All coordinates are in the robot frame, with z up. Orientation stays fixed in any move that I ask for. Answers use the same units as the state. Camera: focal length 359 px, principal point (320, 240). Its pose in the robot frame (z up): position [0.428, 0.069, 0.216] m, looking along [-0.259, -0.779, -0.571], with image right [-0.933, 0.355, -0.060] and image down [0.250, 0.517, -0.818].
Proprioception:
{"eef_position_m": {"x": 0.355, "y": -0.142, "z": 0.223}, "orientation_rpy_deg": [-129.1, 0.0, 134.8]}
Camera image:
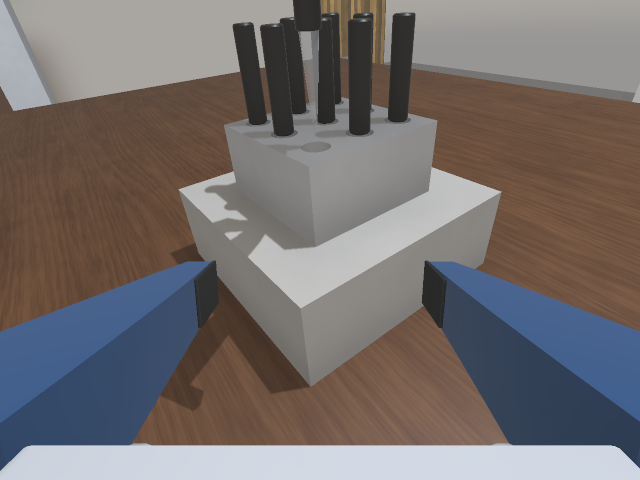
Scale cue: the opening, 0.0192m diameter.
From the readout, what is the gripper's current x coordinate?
0.355 m
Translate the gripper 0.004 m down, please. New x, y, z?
{"x": 0.355, "y": -0.142, "z": 0.219}
